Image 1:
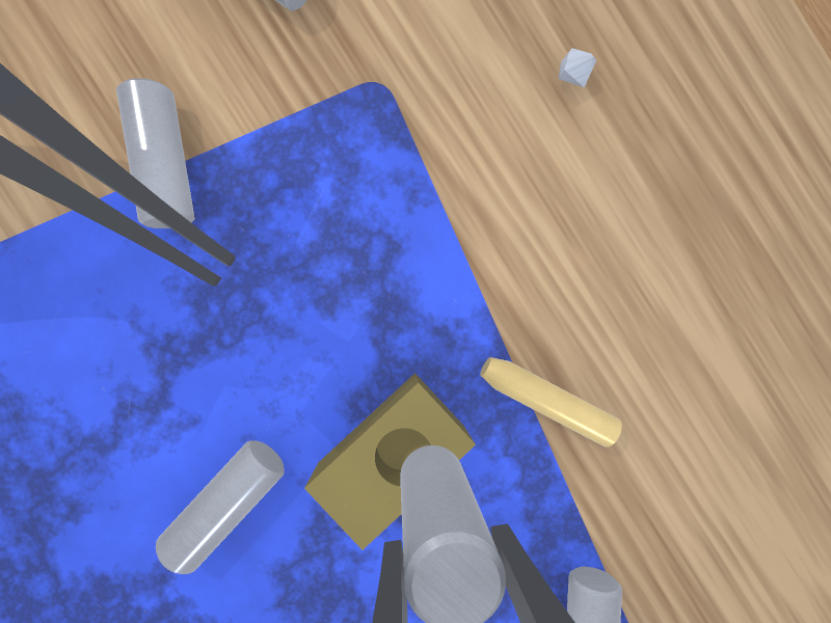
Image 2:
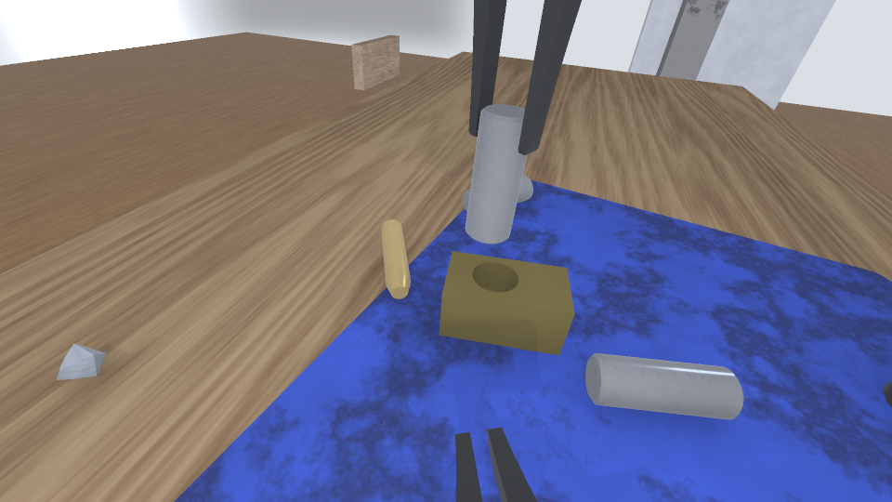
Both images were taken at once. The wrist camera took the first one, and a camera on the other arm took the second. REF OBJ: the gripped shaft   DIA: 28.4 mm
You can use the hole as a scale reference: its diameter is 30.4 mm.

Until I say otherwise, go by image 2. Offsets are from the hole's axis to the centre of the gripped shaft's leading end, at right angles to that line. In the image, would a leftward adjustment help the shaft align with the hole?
No
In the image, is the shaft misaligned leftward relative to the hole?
Yes
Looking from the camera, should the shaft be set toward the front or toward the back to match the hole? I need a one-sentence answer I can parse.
It should be set toward the front.
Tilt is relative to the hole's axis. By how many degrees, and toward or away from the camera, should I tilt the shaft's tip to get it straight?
2 degrees, away from the camera.
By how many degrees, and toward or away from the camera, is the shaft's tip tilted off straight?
2 degrees, toward the camera.
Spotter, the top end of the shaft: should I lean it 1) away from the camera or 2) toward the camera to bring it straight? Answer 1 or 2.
2
